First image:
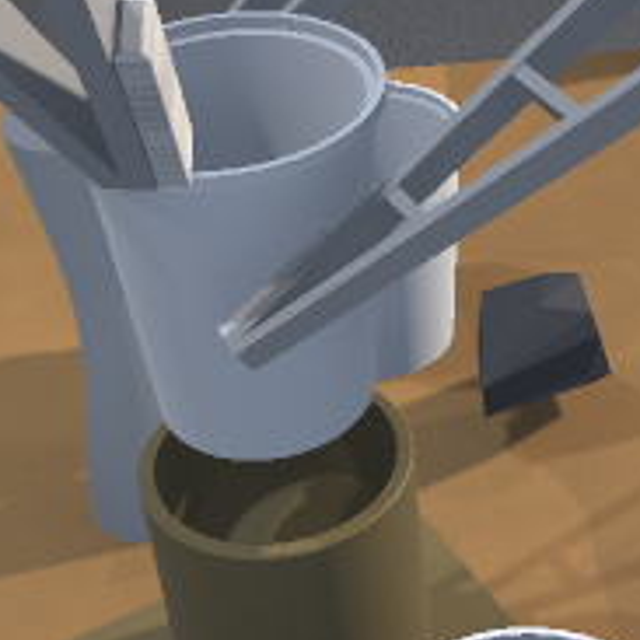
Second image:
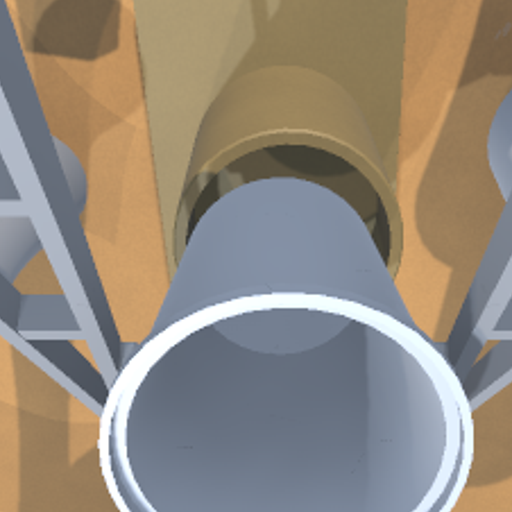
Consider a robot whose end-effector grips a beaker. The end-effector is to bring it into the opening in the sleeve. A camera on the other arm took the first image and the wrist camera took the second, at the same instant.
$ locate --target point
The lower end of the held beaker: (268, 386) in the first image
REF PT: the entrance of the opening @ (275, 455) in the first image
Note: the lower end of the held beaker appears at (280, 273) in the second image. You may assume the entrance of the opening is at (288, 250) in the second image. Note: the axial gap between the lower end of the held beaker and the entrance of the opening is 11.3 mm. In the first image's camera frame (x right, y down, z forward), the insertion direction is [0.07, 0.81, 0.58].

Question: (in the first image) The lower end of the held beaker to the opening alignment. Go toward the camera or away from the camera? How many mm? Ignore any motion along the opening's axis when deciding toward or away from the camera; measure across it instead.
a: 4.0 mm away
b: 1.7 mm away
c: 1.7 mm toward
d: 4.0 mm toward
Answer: c
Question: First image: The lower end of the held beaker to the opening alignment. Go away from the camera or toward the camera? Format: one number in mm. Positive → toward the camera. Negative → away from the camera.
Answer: 1.7
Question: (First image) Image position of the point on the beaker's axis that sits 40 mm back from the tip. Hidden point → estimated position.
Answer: (230, 139)
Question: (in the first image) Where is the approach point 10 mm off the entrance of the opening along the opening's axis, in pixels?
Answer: (267, 402)
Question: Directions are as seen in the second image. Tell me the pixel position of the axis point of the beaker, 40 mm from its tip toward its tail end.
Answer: (284, 423)
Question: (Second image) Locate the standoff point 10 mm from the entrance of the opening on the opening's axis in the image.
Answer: (289, 276)
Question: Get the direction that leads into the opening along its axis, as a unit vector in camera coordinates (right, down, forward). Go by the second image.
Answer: [0.00, -0.62, 0.79]
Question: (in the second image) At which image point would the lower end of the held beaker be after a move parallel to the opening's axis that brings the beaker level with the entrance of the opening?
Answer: (279, 245)
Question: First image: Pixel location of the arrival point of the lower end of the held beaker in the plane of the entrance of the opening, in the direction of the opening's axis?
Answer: (277, 447)
